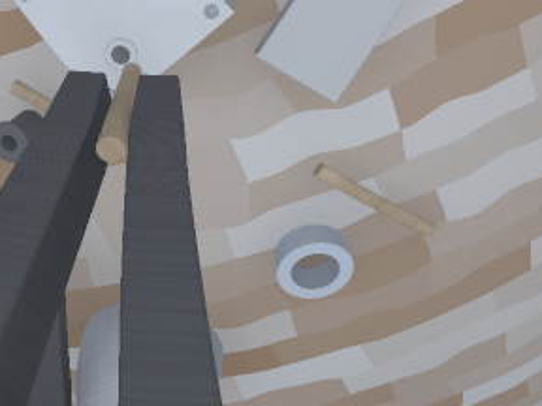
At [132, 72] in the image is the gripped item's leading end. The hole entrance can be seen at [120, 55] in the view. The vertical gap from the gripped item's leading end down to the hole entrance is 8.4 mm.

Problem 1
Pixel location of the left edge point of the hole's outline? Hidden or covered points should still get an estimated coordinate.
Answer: [111, 54]
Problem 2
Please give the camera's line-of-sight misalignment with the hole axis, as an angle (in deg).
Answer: 18.2°
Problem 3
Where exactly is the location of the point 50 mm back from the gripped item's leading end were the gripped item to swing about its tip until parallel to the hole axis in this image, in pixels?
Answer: [91, 123]
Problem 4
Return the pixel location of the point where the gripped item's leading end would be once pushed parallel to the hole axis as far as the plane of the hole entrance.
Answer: [136, 65]
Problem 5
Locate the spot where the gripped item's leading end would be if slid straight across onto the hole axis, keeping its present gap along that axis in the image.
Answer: [114, 61]
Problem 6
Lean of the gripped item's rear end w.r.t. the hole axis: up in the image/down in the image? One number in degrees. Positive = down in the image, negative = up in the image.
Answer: 0.1
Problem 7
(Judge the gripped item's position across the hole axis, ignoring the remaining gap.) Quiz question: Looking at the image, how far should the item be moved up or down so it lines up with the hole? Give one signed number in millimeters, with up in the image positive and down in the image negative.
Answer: +3.4 mm
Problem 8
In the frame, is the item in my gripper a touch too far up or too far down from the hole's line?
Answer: down
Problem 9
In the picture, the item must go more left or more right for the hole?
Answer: More left
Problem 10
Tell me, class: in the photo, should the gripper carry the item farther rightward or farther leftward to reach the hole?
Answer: It should carry it farther leftward.
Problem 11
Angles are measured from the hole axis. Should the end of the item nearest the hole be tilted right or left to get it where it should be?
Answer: right
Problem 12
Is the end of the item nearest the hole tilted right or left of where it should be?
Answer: left
